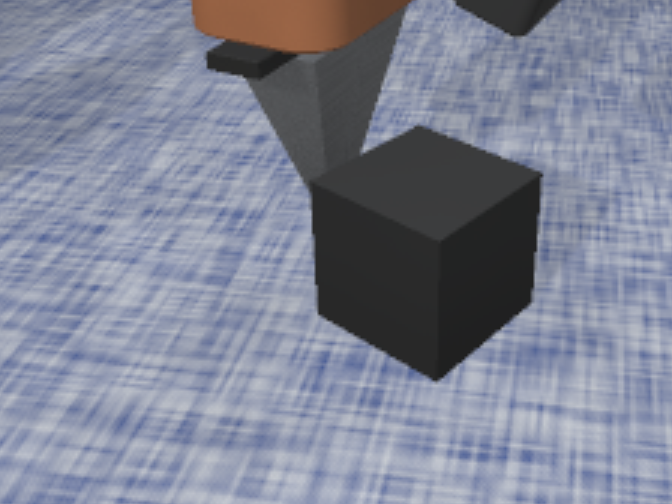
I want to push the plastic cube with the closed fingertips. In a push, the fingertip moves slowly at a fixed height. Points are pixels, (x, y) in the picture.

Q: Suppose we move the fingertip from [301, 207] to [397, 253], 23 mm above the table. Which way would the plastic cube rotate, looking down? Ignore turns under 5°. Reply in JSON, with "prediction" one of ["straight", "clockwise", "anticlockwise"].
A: {"prediction": "anticlockwise"}

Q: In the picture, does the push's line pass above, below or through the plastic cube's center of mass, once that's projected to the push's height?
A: Below it

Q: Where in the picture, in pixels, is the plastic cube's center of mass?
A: [427, 245]
